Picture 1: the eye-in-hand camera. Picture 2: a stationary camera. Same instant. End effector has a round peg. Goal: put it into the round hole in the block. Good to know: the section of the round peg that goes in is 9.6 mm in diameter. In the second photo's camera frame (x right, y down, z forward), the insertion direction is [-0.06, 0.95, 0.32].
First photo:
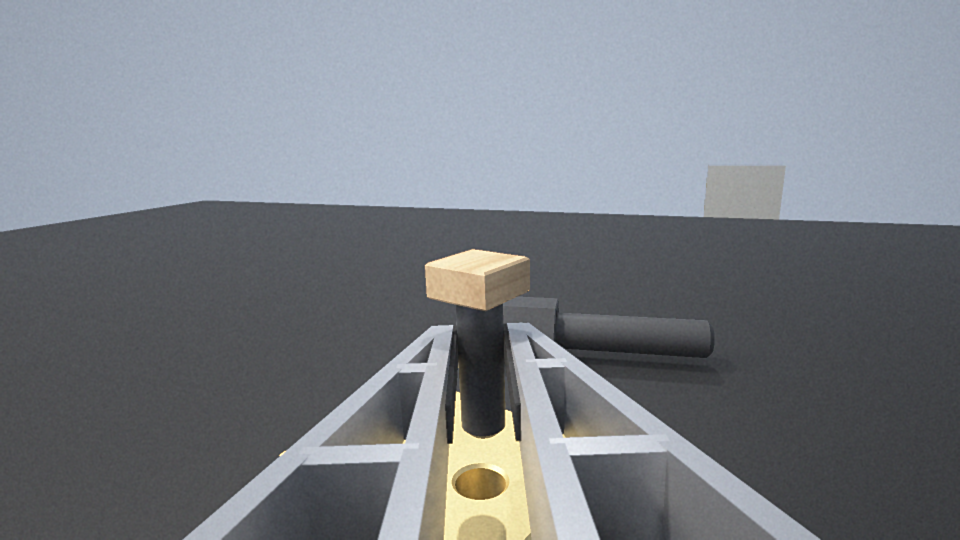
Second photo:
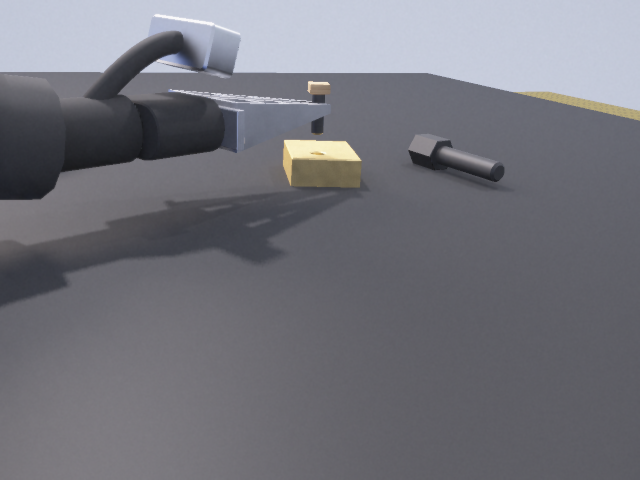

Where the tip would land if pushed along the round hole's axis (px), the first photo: (484, 489)
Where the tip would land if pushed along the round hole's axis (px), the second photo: (315, 153)
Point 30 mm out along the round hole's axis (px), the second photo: (320, 113)
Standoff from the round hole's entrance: 15.0 mm
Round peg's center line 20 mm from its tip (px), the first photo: (480, 345)

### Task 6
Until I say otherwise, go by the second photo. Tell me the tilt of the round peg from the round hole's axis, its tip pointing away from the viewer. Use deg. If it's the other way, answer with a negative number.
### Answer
-0.6
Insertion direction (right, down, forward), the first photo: [0.02, 0.97, 0.25]
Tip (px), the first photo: (483, 430)
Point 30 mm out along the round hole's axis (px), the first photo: (478, 360)
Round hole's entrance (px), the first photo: (480, 480)
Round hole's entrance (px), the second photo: (318, 153)
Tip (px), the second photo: (317, 134)
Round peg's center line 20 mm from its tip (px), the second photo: (318, 107)

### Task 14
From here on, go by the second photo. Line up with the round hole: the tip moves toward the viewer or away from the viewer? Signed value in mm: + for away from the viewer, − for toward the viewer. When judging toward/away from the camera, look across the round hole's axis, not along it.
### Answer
3.1

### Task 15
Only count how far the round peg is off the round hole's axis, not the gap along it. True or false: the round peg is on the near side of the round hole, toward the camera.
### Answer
True

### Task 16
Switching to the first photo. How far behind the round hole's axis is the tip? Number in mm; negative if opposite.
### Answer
-3.3

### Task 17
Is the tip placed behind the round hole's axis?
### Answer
No
